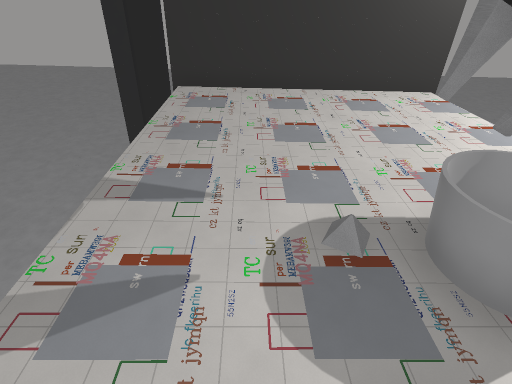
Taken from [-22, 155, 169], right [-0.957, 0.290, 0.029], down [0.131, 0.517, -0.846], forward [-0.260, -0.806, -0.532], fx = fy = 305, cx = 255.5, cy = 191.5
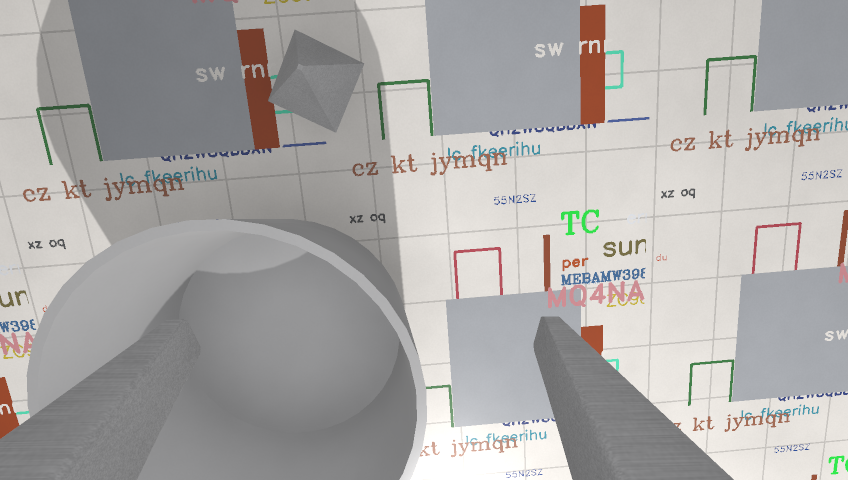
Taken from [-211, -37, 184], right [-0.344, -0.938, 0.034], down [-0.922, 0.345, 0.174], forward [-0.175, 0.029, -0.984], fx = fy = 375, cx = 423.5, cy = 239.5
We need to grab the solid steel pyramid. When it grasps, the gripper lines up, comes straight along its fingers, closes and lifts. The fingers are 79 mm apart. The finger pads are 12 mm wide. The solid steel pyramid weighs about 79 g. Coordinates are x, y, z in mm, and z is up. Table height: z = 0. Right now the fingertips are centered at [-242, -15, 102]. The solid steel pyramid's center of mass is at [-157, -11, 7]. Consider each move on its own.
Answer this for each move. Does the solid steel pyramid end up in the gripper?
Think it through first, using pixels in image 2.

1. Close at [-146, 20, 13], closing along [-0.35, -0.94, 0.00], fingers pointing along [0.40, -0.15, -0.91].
Open fingertips: [131, 72] and [322, 74]
Their height above the table: 13 mm
Way in: a finger hits the solid steel pyramid at [320, 65].
Answer: No

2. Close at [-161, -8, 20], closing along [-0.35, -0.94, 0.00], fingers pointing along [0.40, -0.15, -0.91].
Open fingertips: [202, 79] and [397, 82]
Their height above the table: 20 mm
Way in: clear.
The fingers overlap it by 3 mm from their tips.
They meet a corner or a slope.
That's too steep for friction to hold.
Answer: No
